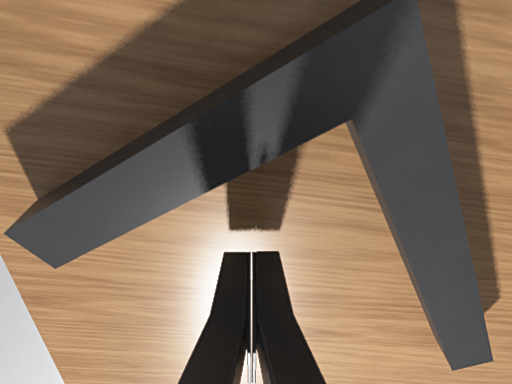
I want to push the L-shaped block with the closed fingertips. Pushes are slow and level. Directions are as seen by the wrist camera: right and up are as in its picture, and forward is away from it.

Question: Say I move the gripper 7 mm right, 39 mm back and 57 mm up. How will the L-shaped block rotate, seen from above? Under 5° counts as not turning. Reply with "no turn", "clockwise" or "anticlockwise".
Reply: clockwise

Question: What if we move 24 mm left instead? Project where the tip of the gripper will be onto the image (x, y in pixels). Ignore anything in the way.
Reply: (177, 267)

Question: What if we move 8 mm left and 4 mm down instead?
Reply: (227, 281)
